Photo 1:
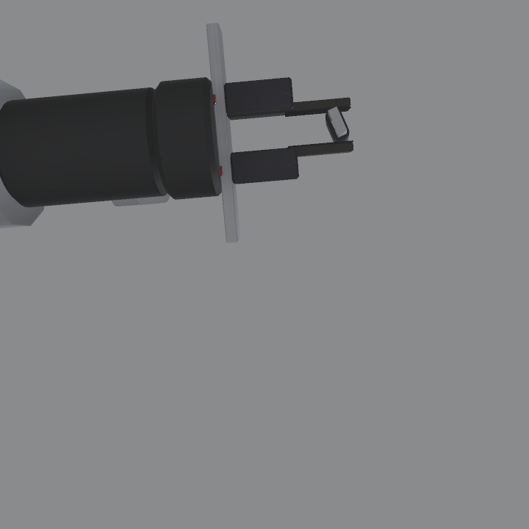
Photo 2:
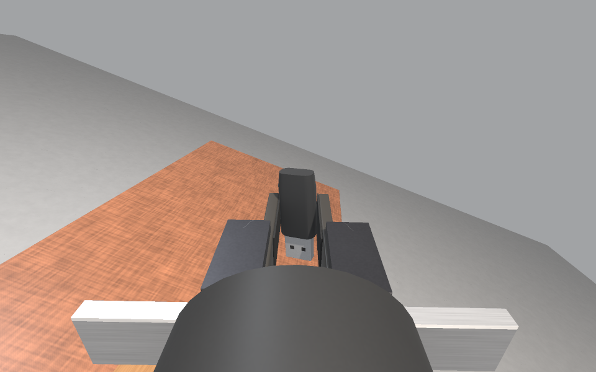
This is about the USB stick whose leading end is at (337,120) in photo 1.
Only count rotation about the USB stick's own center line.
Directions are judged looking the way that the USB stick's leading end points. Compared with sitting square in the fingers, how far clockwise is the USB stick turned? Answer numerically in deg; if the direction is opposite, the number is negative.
20

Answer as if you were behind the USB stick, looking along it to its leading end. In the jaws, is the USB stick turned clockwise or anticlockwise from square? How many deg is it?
Clockwise, 20°

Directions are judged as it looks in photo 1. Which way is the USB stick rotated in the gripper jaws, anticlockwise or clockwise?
Anticlockwise
